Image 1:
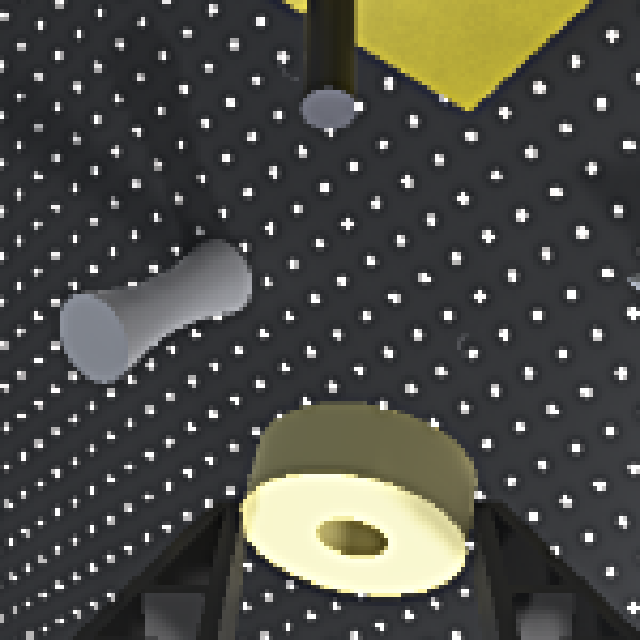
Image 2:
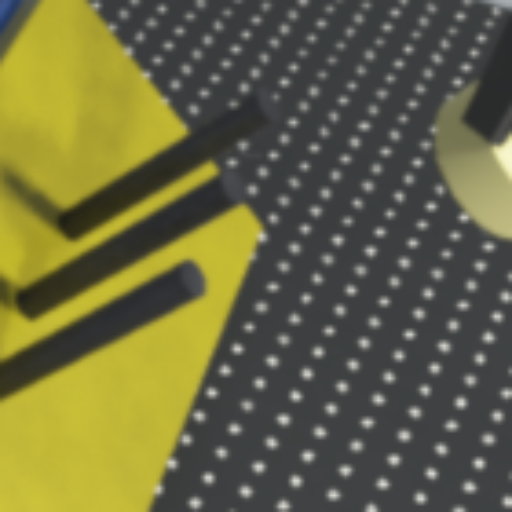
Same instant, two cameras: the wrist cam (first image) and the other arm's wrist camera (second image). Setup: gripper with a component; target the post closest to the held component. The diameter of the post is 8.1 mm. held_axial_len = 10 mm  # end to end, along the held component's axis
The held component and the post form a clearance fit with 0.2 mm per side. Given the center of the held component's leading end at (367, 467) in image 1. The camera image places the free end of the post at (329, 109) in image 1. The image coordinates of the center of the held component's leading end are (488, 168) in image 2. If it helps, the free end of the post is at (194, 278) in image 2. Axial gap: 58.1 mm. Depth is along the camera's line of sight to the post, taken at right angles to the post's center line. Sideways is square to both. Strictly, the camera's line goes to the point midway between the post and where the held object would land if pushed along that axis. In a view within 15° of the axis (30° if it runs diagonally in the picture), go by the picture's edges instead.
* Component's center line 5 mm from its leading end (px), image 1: (359, 502)
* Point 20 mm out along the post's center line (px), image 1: (326, 208)
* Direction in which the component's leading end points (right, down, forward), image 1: [0.18, -0.70, 0.69]
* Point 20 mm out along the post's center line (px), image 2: (278, 232)
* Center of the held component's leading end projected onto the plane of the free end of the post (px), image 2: (214, 307)
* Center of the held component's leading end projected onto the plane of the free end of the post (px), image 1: (365, 134)
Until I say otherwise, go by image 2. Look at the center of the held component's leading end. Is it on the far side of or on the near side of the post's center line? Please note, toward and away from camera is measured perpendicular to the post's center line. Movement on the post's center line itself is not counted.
Far side
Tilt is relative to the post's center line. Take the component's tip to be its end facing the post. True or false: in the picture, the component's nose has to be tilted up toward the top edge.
True
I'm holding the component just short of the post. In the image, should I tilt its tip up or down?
Up
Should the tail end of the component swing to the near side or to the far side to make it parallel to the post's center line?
Far side
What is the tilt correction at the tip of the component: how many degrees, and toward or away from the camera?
9° toward the camera
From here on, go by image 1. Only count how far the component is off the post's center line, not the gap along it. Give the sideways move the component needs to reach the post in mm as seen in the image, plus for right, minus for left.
-5.3 mm
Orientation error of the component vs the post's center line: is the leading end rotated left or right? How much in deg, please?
Right, 10°
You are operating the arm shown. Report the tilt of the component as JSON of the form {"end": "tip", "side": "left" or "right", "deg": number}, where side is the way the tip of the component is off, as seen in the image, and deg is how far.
{"end": "tip", "side": "right", "deg": 10}
